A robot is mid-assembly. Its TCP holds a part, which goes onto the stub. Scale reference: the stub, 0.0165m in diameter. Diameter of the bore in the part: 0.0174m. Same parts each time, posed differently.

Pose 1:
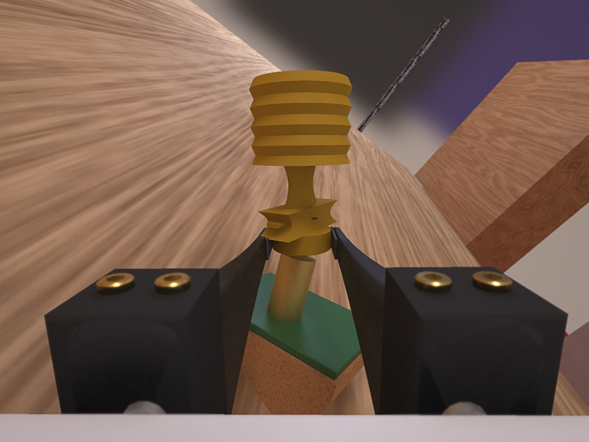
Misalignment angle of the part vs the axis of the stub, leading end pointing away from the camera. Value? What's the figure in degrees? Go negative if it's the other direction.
2
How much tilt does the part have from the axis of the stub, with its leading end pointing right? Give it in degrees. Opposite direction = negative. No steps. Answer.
14
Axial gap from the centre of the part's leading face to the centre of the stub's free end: 4.7 mm

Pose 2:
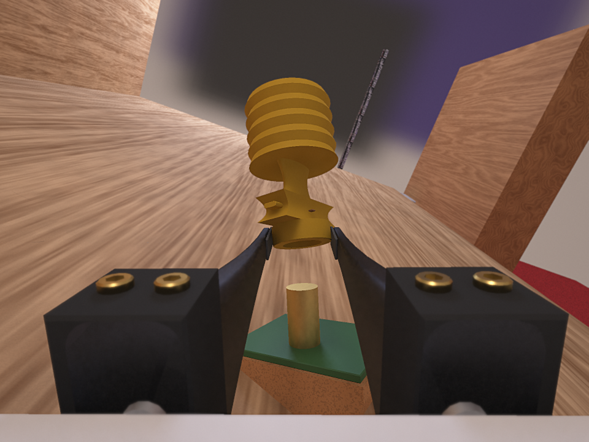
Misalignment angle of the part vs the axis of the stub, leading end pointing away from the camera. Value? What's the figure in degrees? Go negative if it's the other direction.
-16
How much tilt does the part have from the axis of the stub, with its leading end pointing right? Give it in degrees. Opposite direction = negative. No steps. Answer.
4
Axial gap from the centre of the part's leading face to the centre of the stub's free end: 25.1 mm

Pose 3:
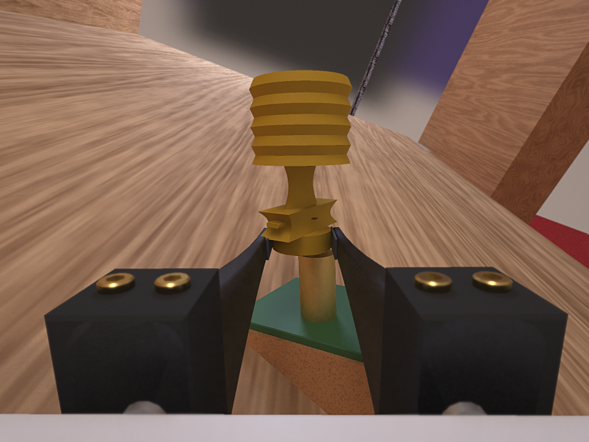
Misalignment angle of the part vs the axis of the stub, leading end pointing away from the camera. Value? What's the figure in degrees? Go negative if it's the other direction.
1
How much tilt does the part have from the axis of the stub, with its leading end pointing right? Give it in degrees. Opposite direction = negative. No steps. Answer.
-2
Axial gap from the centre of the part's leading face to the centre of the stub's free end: 2.6 mm

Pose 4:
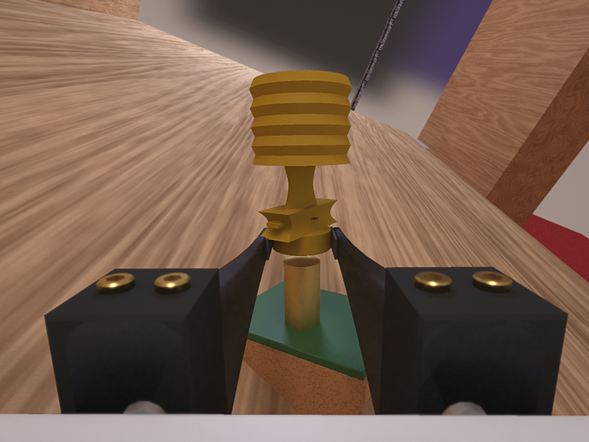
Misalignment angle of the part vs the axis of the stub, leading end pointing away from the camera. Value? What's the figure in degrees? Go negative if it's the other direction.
0
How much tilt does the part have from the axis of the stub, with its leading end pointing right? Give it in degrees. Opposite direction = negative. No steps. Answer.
0
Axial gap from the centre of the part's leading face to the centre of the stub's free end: 6.3 mm

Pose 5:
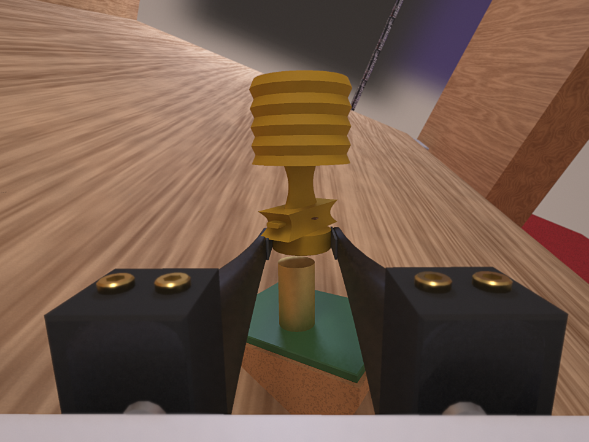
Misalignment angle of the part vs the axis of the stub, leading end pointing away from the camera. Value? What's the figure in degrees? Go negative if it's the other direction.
0
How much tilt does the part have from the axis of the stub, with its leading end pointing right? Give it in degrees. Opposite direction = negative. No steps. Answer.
0
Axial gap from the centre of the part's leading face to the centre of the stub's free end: 6.3 mm

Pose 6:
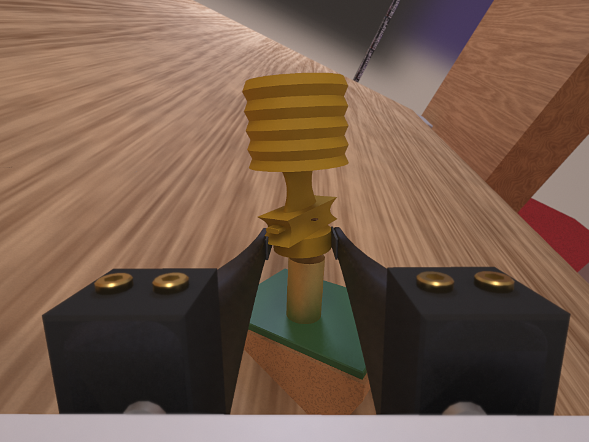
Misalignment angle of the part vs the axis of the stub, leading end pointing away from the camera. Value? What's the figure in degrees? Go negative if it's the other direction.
-1
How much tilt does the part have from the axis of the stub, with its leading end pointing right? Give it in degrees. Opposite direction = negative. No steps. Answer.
5
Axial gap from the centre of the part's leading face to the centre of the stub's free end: 4.3 mm

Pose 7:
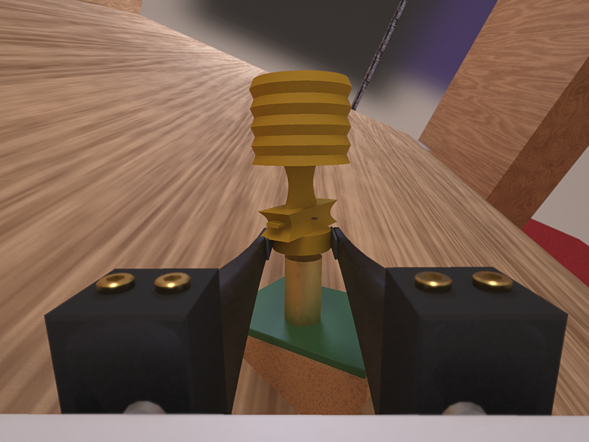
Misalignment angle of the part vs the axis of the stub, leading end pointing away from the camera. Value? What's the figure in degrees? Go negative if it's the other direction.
0
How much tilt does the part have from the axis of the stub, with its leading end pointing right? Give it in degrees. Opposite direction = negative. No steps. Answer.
1
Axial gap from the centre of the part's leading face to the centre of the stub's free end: 3.2 mm

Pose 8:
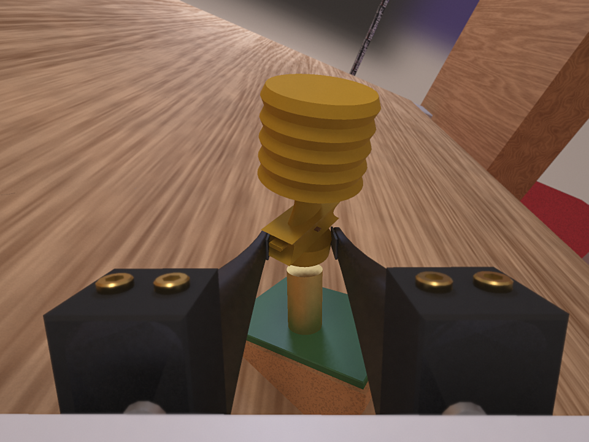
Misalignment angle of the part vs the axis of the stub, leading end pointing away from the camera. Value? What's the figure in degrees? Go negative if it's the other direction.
17
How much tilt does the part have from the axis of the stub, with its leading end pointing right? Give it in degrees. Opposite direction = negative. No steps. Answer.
-6
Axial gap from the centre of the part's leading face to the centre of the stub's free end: 10.3 mm
